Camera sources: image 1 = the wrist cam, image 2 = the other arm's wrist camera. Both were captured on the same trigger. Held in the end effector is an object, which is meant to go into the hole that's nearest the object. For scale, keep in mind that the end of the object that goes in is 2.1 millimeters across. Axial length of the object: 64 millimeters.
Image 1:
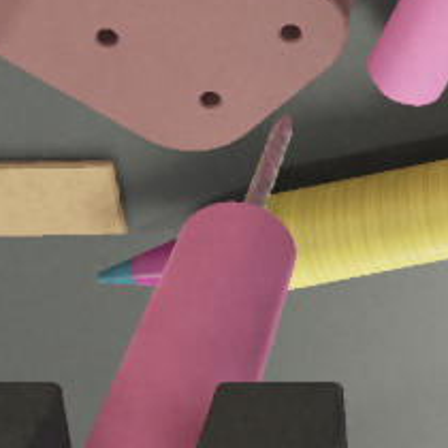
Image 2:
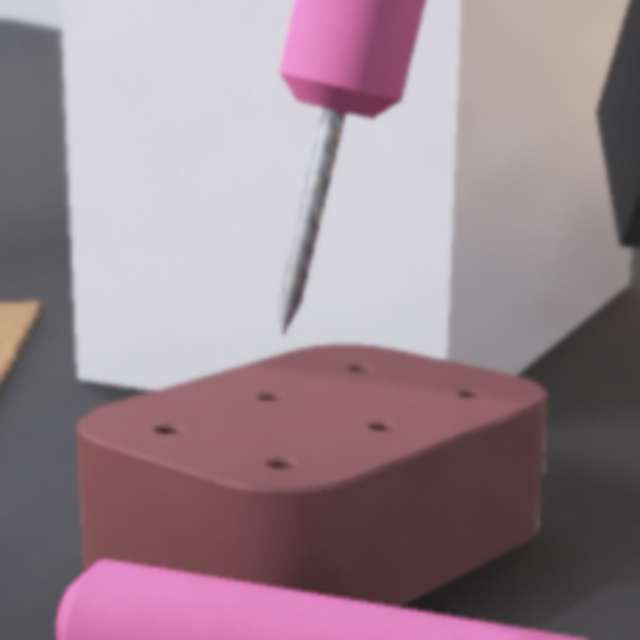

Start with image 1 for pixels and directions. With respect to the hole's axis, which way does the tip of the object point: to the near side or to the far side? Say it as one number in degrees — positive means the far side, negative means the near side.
12
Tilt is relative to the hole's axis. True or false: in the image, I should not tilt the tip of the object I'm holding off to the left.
False
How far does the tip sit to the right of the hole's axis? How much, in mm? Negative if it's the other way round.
1
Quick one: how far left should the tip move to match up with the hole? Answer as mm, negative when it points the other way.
1
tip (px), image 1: [288, 113]
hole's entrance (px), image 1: [290, 33]
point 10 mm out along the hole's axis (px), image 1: [278, 97]
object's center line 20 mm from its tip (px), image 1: [241, 239]
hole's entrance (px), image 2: [281, 463]
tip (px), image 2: [282, 334]
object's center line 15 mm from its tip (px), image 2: [322, 164]
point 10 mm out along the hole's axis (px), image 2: [281, 357]
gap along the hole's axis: 12 mm
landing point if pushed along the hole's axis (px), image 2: [282, 468]
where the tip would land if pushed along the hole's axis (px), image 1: [302, 33]
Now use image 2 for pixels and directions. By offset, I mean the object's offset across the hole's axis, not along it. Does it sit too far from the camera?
No.
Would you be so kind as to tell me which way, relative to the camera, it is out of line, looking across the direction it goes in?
Toward the camera
